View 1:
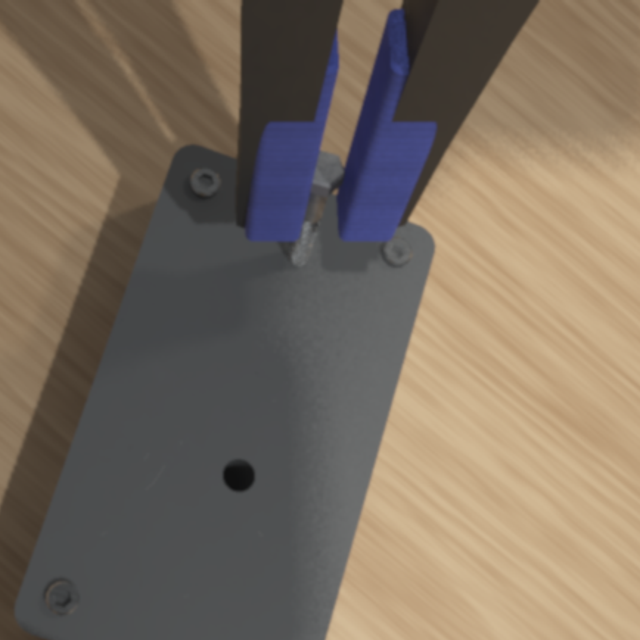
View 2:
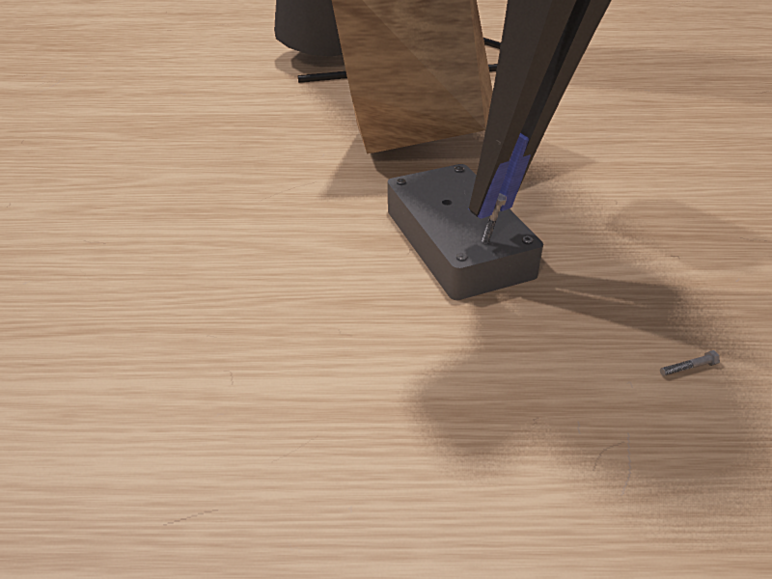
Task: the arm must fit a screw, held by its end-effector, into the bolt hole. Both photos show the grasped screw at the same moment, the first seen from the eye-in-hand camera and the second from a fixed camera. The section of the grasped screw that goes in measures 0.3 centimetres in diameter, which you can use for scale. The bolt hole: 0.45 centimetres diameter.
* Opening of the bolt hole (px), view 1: (238, 475)
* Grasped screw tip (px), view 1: (298, 256)
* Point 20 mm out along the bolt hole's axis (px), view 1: (271, 453)
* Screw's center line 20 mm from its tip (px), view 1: (321, 175)
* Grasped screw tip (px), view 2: (485, 241)
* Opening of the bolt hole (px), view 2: (447, 202)
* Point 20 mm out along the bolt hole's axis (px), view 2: (449, 161)
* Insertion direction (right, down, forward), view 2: [0.01, 0.77, 0.64]
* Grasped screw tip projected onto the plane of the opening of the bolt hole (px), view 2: (485, 242)
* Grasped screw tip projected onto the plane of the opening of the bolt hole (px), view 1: (297, 257)

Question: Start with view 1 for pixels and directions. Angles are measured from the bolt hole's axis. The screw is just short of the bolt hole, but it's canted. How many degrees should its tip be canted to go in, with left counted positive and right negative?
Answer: +5.7°

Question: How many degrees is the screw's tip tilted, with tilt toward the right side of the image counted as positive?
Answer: 5.7°

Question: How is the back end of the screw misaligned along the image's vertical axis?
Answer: Tilted up

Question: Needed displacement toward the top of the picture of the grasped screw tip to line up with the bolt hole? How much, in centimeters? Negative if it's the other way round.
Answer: -3.1

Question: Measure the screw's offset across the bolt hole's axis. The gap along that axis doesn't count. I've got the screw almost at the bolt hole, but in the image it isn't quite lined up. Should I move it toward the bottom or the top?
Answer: bottom

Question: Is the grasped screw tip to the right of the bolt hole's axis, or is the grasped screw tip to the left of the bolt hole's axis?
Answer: Right

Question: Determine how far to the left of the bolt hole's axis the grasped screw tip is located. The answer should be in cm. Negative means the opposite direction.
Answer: -0.9
